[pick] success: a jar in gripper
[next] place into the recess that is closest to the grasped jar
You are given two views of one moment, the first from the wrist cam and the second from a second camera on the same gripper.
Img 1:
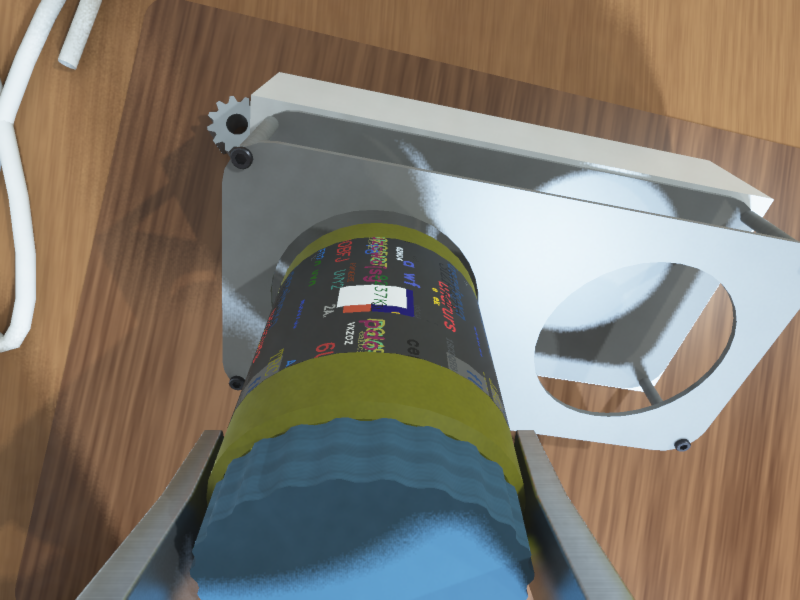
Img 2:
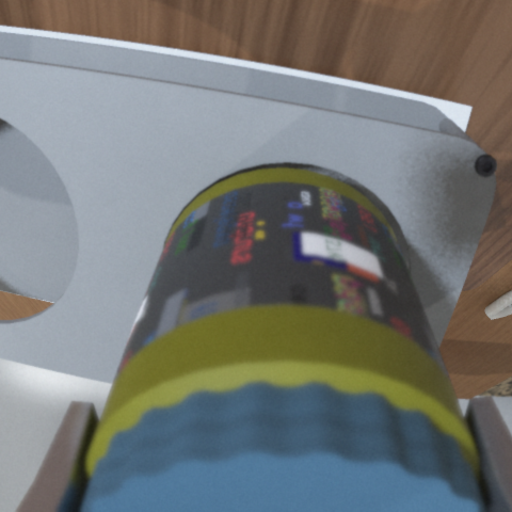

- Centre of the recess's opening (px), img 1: (374, 306)
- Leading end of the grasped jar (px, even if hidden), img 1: (378, 310)
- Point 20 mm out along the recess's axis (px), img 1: (372, 344)
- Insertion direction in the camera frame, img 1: [0.00, -0.55, 0.84]
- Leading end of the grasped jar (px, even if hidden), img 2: (281, 279)
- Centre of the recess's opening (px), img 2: (285, 282)
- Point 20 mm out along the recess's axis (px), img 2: (287, 326)
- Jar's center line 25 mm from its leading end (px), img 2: (281, 335)
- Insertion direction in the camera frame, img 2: [-0.02, -0.38, 0.93]
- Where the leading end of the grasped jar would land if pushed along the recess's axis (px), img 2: (281, 278)
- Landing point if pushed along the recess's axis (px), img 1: (378, 309)
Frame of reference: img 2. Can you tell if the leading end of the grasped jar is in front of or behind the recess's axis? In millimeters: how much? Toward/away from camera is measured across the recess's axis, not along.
1.2 mm in front
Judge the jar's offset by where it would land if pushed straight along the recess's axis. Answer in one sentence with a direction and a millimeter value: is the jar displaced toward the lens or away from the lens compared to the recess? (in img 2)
It is displaced 1.2 mm toward the lens.
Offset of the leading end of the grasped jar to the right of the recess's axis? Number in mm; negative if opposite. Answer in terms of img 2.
-1.0
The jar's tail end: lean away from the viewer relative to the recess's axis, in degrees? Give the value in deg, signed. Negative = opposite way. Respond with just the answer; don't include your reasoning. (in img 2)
0
